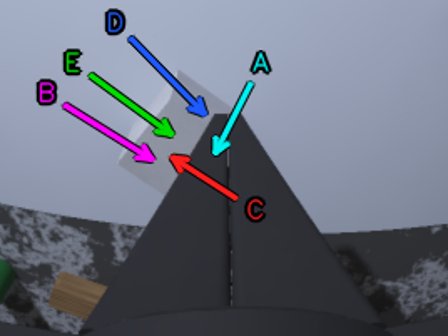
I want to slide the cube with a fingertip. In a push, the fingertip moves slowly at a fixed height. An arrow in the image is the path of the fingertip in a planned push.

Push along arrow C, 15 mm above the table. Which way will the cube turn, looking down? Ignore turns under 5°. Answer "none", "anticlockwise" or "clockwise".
clockwise
